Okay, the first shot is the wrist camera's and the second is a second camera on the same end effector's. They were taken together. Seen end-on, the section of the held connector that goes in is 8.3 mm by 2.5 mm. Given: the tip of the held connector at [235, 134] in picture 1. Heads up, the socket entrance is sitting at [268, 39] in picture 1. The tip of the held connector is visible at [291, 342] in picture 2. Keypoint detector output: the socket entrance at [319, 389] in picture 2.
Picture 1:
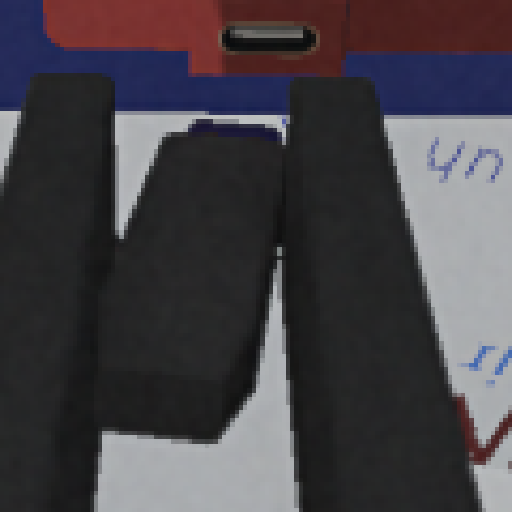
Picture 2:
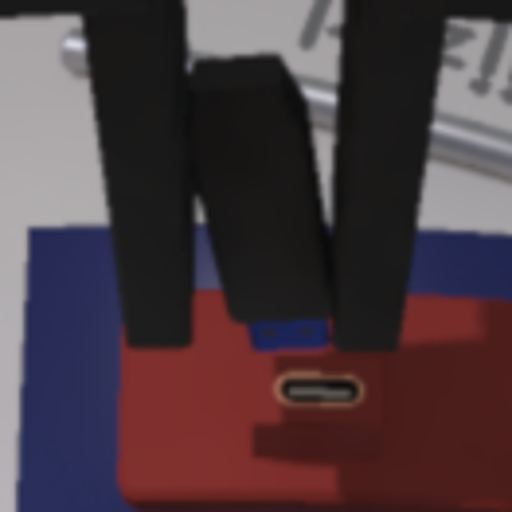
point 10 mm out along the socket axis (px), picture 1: [272, 103]
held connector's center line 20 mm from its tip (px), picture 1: [202, 248]
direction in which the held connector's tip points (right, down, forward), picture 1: [0.15, -0.38, 0.91]
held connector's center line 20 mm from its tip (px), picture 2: [265, 214]
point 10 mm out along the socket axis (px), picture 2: [322, 354]
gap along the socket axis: 1.39 cm
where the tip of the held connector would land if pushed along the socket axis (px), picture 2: [288, 393]
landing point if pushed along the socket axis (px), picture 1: [233, 42]
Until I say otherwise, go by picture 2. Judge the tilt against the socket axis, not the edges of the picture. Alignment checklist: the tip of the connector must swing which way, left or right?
left
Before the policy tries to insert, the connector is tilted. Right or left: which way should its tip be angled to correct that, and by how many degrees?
Left, 9 degrees
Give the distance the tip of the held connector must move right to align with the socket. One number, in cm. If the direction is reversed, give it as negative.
0.33
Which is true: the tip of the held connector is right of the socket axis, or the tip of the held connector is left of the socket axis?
left
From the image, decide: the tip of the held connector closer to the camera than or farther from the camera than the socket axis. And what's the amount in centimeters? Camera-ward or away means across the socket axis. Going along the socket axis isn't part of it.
0.07 cm closer
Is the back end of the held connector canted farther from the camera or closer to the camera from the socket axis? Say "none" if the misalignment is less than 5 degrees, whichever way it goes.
farther
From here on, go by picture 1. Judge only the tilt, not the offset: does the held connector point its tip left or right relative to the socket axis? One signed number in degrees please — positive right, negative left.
7
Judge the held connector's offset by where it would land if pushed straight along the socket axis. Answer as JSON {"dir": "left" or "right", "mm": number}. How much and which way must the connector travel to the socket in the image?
{"dir": "right", "mm": 3.4}
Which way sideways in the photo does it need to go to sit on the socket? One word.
right
